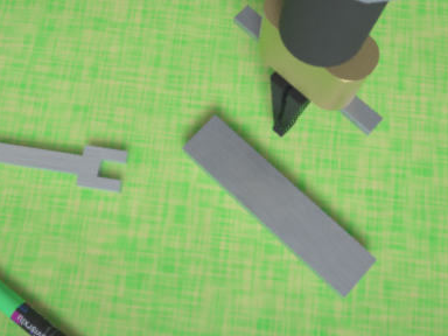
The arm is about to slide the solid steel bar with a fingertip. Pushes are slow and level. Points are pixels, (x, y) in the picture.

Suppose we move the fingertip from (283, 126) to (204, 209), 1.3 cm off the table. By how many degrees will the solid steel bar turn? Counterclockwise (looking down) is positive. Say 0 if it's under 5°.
41
